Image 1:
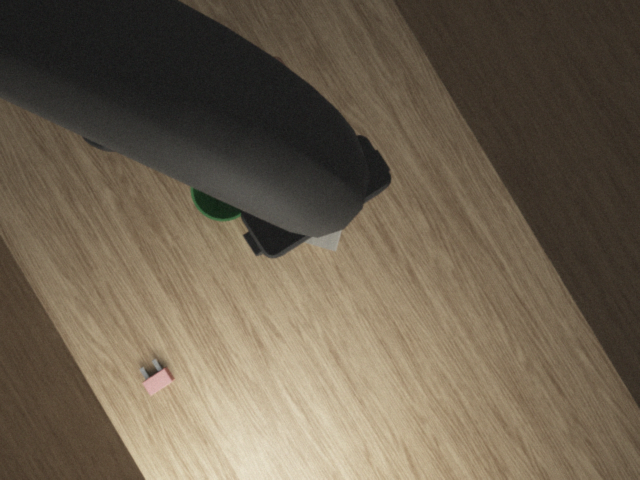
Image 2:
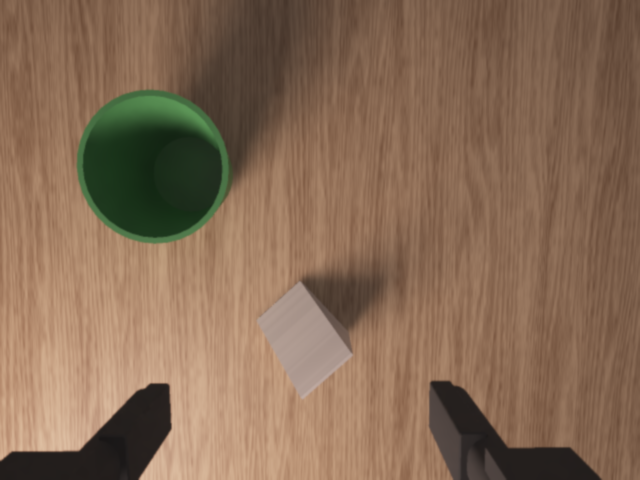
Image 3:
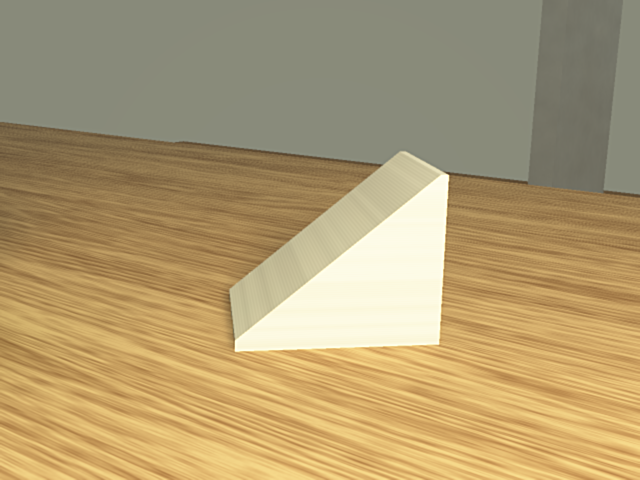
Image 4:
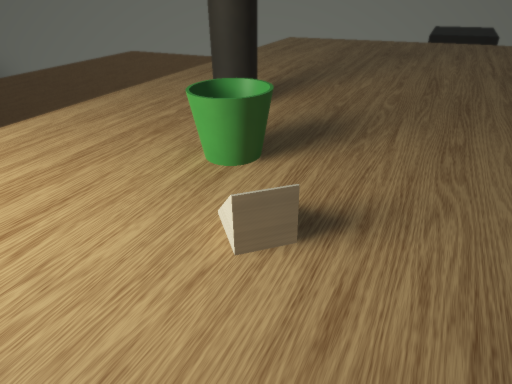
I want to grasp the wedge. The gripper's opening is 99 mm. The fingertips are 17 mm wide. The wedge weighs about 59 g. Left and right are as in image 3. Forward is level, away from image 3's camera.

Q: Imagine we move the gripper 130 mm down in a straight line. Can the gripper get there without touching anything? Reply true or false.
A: true
